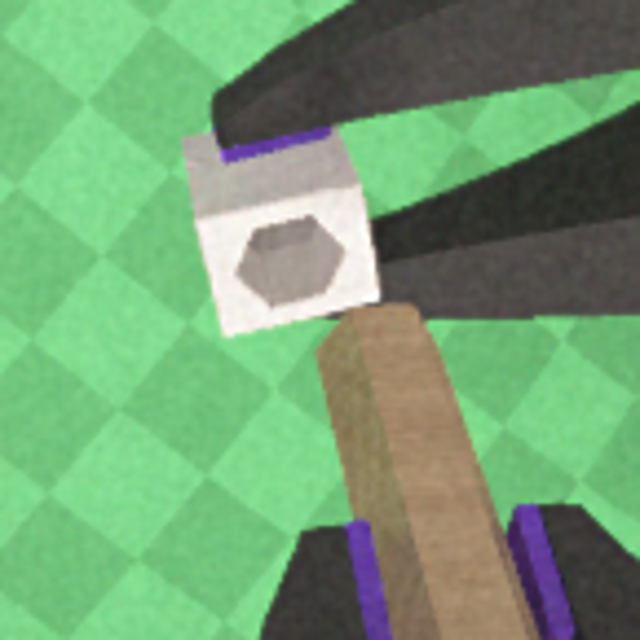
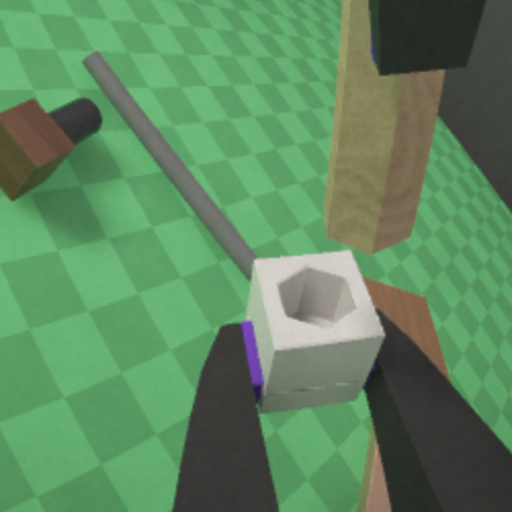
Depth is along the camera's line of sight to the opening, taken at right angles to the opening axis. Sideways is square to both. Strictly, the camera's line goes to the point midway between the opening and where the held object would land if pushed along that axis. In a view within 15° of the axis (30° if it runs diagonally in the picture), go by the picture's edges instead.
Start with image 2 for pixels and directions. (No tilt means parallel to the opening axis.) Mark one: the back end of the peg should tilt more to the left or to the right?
right

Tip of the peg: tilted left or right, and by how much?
Right by 3°

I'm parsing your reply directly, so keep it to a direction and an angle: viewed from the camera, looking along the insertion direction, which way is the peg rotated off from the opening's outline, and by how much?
clockwise 13°

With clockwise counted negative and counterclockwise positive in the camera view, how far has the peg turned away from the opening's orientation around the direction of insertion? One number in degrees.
-13°

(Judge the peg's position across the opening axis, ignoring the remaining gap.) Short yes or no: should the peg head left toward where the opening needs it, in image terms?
Yes

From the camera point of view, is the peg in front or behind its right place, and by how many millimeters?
In front, 5 mm
